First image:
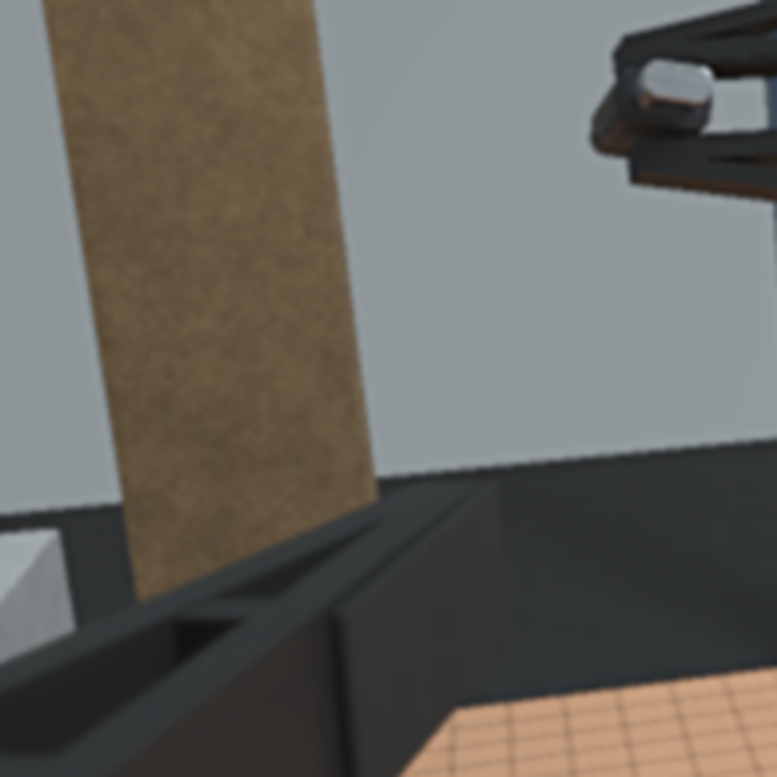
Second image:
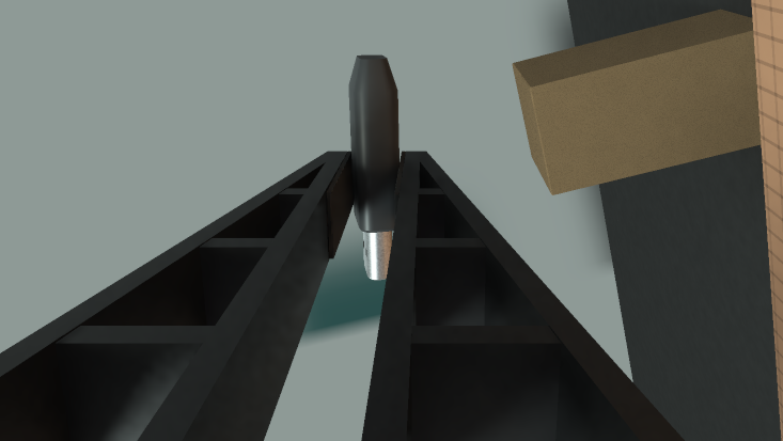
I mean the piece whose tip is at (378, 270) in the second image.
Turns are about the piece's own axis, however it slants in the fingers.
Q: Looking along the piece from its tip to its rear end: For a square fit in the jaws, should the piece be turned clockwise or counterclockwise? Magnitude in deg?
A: counterclockwise, 13°
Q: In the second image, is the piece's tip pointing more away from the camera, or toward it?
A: away
